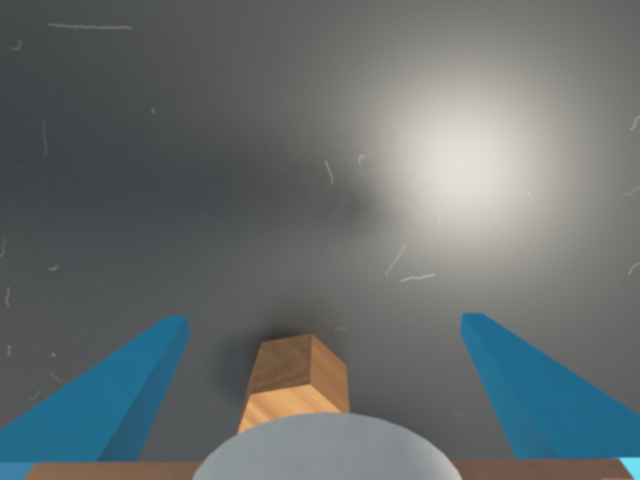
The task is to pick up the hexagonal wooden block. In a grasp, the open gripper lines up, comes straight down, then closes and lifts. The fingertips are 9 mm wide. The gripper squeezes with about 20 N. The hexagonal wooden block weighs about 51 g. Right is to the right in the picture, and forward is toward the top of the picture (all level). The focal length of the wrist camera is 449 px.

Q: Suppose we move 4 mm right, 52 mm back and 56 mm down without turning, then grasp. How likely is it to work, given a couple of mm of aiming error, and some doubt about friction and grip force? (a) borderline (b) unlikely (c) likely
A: a
